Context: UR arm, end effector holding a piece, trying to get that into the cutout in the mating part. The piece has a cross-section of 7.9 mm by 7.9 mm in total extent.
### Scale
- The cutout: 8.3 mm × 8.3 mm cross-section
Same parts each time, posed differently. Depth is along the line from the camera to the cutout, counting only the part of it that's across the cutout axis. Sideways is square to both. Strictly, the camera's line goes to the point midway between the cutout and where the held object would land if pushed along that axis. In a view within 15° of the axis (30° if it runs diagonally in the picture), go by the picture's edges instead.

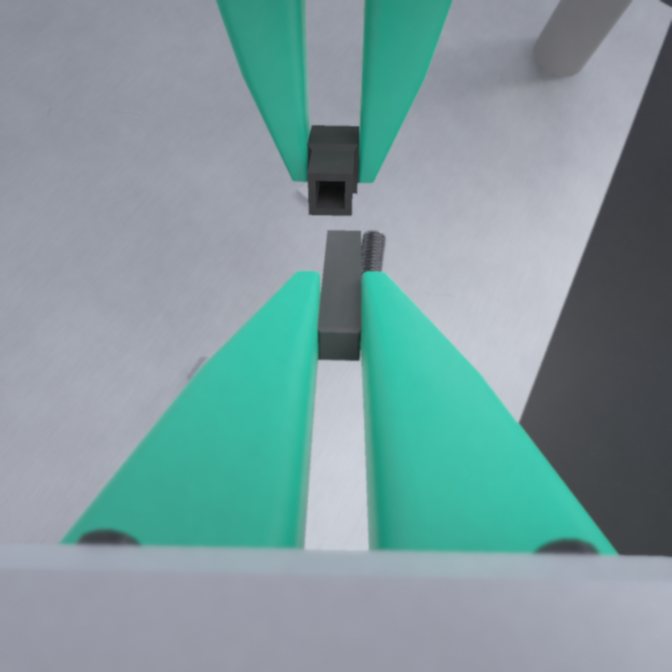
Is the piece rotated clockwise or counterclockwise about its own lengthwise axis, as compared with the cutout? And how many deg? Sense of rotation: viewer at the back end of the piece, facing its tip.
0°

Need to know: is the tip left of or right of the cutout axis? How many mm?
right, 5 mm

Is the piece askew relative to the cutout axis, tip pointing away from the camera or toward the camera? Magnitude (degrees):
0°
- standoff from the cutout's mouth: 26 mm

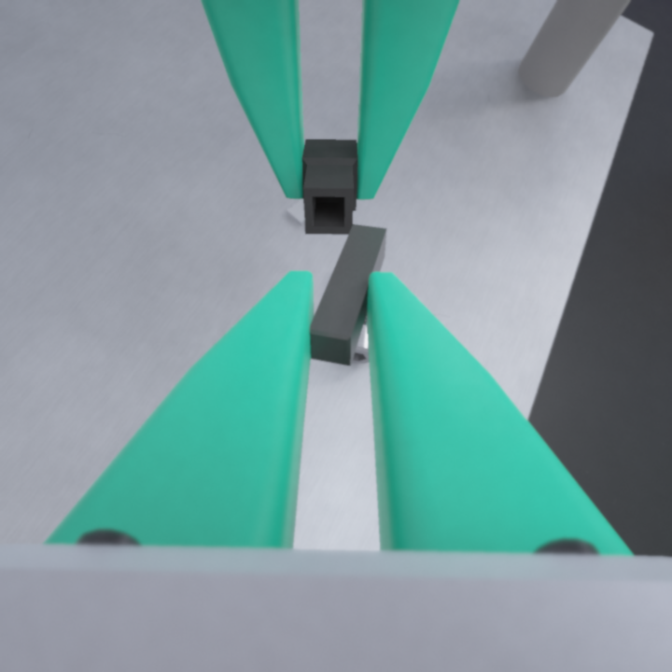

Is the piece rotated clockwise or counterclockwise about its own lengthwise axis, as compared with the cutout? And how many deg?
0°

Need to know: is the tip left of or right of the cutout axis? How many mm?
right, 10 mm

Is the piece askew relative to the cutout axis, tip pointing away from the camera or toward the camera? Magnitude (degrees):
toward, 6°
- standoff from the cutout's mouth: 14 mm

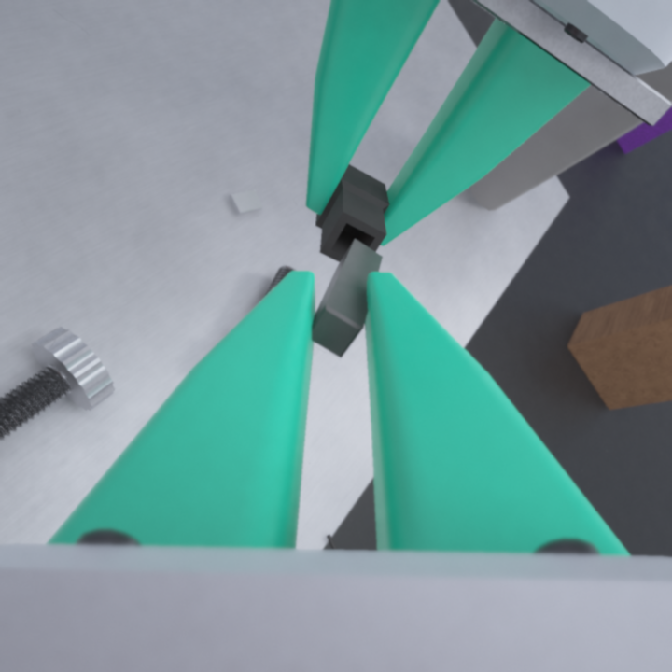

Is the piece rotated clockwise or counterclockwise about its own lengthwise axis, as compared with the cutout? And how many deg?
clockwise, 2°

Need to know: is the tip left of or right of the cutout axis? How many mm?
right, 2 mm

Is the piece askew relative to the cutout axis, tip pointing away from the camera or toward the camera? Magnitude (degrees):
away, 7°
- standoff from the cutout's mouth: 6 mm

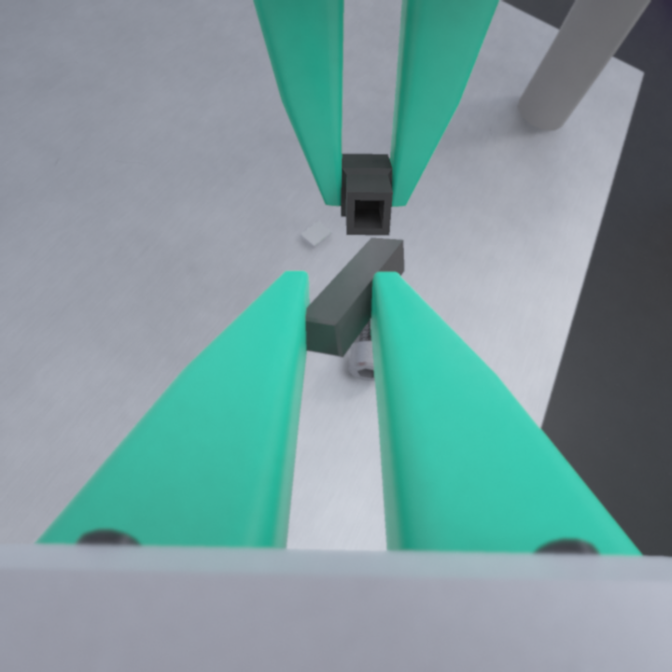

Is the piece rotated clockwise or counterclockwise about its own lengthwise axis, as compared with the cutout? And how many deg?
counterclockwise, 7°

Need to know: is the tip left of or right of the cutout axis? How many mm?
right, 3 mm
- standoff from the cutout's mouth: 26 mm

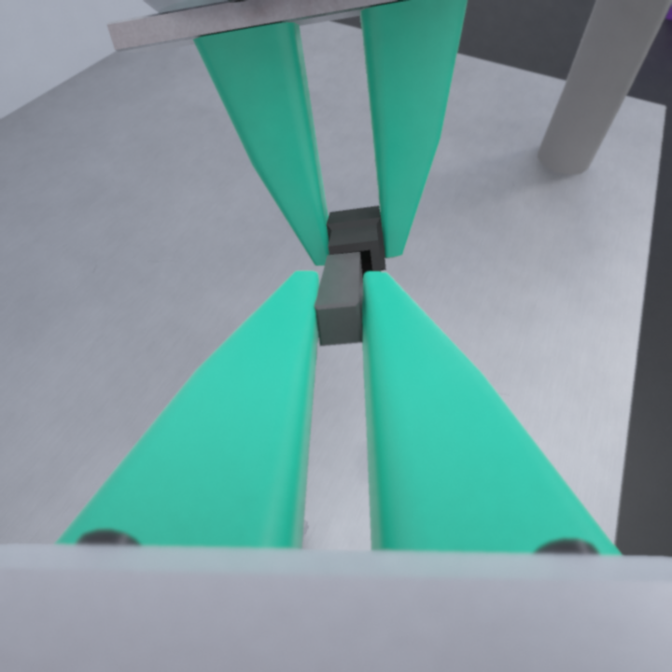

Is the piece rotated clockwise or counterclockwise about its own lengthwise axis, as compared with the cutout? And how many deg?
clockwise, 1°

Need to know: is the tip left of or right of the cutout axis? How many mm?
left, 3 mm

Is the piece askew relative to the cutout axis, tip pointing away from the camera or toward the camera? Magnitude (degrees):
away, 2°
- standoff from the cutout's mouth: 4 mm

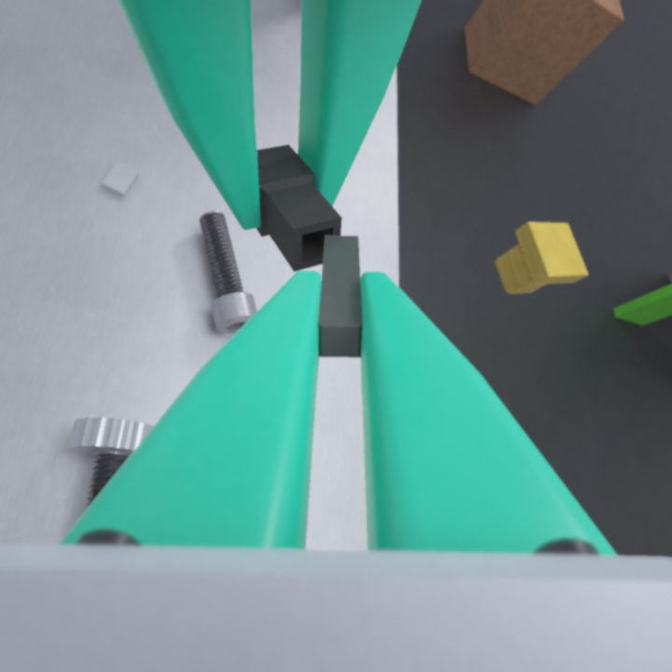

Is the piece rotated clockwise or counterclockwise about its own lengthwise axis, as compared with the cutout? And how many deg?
0°

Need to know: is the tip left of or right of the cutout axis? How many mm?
right, 4 mm

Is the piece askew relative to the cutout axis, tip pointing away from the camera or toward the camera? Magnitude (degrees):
away, 25°
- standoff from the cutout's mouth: 3 mm
